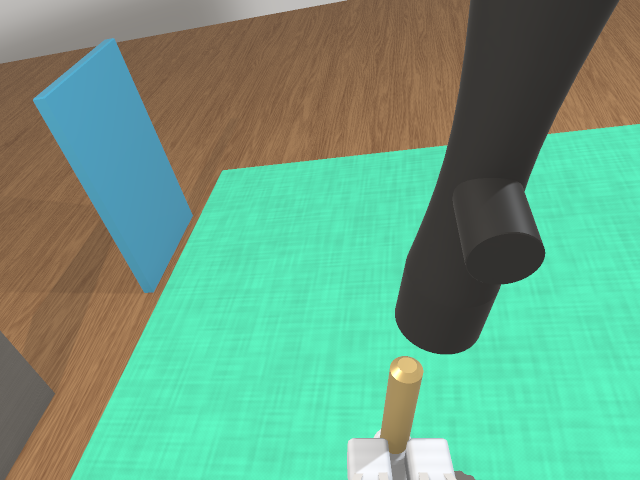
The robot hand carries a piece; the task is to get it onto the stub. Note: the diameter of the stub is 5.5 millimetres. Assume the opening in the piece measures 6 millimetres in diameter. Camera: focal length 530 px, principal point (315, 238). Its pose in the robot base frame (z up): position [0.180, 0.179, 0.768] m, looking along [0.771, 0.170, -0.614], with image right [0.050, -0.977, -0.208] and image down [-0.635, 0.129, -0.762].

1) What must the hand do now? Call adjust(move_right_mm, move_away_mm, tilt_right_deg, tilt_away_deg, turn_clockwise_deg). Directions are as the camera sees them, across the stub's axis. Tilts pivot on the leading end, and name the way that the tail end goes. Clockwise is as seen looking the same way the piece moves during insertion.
adjust(-2.8, 10.2, -3, 4, 0)
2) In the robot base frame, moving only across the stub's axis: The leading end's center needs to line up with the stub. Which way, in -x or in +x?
+x
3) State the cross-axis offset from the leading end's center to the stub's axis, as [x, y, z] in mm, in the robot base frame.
[10.6, 0.2, 0.2]
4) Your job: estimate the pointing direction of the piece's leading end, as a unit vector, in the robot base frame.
[0.09, 0.24, -0.97]
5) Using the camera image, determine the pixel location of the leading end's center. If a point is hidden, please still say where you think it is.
(437, 319)
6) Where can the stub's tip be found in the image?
(407, 365)
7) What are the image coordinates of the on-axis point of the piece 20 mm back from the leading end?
(477, 192)
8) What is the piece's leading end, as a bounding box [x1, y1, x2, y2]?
[394, 286, 480, 356]
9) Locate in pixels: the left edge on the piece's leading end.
(395, 308)
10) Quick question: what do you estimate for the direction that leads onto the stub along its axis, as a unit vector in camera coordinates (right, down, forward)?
[0.00, 0.76, 0.65]
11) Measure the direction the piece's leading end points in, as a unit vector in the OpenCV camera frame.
[-0.03, 0.71, 0.70]
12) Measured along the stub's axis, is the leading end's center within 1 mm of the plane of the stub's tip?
no
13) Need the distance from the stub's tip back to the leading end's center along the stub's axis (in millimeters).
23.6 mm
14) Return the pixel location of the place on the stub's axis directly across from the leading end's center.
(425, 260)
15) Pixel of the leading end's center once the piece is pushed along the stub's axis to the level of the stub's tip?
(414, 423)
